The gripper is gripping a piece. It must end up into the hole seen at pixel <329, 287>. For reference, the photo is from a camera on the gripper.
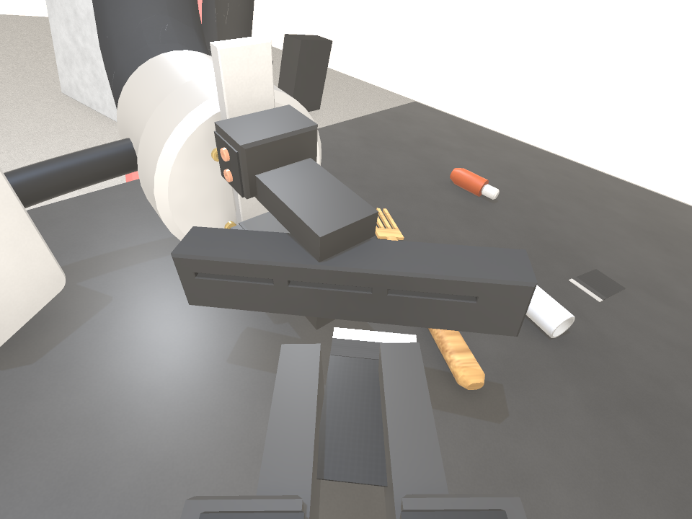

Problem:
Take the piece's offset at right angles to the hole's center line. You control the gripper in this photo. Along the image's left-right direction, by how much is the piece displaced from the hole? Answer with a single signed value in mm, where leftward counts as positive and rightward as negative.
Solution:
-15.7 mm
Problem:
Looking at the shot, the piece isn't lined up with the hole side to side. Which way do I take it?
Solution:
Left
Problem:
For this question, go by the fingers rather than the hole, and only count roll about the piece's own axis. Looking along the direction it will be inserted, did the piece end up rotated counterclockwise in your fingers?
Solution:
No
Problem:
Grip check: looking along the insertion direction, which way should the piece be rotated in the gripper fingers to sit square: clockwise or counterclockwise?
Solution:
Counterclockwise
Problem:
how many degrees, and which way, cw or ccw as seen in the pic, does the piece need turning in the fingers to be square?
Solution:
3.2° ccw
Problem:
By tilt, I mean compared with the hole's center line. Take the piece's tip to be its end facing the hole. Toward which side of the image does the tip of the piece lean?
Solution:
Left
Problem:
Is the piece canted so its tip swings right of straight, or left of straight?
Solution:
Left
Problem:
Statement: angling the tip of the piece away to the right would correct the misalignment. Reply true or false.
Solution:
true
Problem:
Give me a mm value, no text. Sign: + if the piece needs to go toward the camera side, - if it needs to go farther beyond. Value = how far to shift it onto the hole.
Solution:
6.9
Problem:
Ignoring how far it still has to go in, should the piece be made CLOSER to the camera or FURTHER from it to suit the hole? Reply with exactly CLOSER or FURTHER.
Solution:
CLOSER
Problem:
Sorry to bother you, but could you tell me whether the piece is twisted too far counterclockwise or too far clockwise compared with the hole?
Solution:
Clockwise
